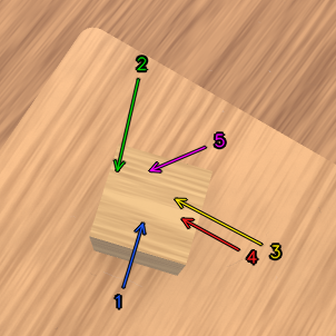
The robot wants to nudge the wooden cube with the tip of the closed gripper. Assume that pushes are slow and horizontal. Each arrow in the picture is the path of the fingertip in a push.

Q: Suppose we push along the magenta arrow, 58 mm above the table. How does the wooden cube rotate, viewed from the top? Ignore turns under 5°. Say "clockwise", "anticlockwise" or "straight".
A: anticlockwise

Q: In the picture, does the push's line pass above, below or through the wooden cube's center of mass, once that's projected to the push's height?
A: Above it

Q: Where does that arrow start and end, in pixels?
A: From [205, 147] to [150, 170]
